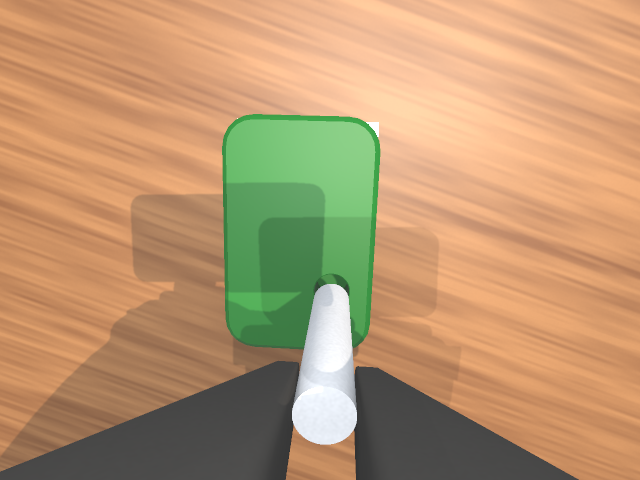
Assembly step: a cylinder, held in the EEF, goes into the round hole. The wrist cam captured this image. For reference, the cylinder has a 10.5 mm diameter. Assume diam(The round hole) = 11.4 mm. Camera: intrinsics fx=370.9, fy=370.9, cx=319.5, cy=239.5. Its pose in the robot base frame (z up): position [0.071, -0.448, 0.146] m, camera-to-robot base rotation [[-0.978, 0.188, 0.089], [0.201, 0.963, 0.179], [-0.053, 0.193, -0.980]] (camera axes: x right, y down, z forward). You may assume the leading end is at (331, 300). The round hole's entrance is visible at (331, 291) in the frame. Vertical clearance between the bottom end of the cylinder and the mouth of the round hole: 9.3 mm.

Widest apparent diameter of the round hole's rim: 35 px
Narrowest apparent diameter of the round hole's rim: 33 px
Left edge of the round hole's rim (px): (314, 290)
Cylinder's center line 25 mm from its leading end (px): (329, 338)
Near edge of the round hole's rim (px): (332, 274)
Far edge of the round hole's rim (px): (330, 307)
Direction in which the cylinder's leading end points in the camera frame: [0.05, -0.19, 0.98]
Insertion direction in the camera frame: [0.05, -0.19, 0.98]
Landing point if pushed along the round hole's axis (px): (331, 290)

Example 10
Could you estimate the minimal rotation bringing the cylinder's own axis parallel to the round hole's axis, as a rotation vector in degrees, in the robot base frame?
[0, 0, 0]

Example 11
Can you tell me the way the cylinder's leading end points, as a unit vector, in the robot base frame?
[0.00, 0.00, -1.00]

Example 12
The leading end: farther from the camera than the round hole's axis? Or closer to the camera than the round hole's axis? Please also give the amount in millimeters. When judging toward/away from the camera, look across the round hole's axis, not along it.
0.3 mm closer
